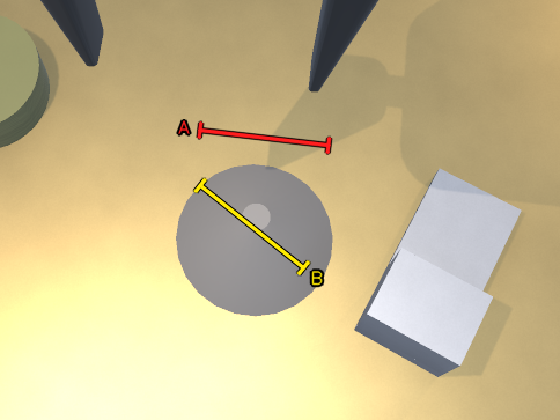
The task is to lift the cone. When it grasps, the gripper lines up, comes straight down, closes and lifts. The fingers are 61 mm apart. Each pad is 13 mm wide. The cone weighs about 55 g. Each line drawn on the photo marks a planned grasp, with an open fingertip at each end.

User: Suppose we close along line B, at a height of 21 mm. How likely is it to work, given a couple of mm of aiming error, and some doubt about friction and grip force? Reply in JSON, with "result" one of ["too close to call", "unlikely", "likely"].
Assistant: {"result": "unlikely"}
